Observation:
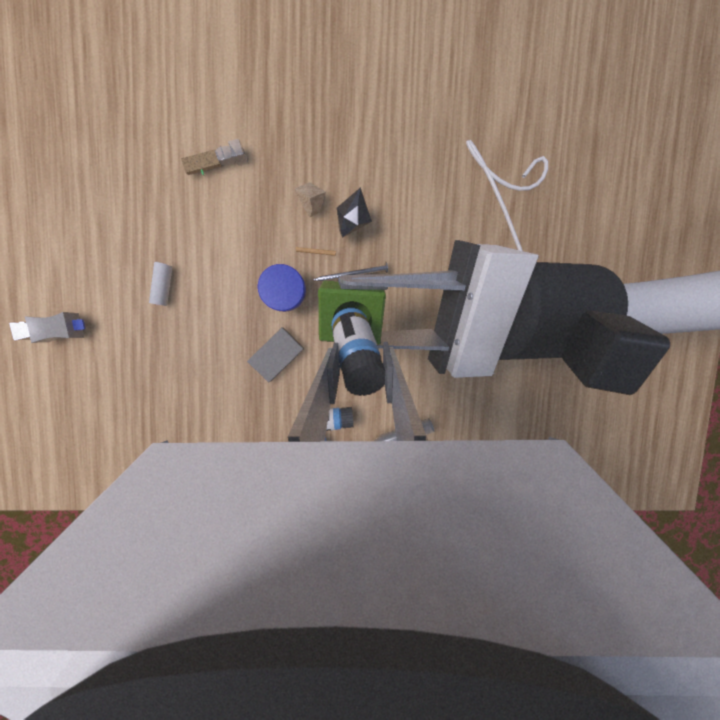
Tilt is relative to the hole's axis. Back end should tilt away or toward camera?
toward

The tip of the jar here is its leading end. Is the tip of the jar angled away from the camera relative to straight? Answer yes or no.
no

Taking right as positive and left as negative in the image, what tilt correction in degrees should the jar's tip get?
12.9°

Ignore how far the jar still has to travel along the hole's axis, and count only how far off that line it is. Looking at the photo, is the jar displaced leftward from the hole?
Yes
